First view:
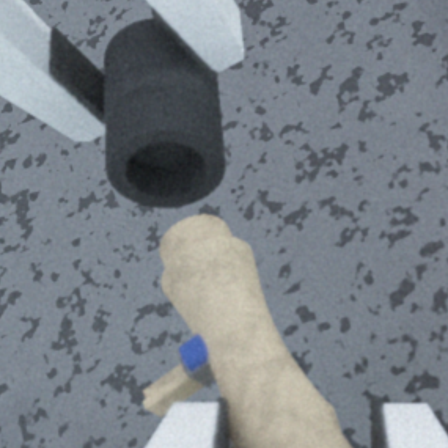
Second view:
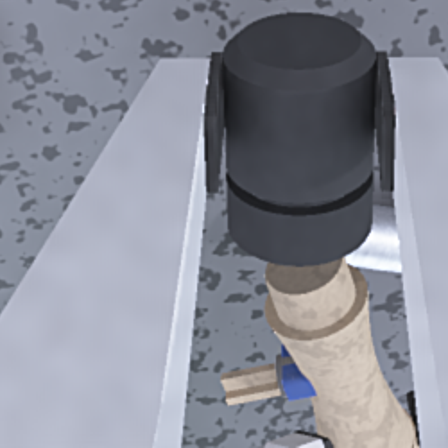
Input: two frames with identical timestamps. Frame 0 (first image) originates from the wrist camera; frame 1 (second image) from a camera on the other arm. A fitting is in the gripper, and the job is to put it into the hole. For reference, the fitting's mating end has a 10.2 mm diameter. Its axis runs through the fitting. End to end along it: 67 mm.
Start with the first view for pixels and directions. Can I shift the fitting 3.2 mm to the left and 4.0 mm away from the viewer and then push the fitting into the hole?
No. That move goes the wrong way. Tilt the fitting's tail end 16.2° to the left, pivoting on its tip. Move the fitting 3.2 mm to the left and 4.0 mm toward the viewer. Then guide it straight in.
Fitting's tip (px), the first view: [193, 239]
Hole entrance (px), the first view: [166, 170]
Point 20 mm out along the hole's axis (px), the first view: [172, 283]
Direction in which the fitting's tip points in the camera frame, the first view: [-0.39, -0.74, 0.54]
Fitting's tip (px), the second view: [303, 264]
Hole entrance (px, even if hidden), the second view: [300, 224]
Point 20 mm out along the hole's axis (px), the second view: [300, 361]
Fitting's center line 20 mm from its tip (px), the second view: [342, 373]
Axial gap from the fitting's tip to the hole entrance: 9.5 mm
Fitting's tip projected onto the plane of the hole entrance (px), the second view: [303, 199]
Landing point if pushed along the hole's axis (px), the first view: [189, 189]
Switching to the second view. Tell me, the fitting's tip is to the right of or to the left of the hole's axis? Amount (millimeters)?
0.4 mm right
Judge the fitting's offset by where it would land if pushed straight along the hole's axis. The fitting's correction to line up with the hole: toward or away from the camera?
Toward
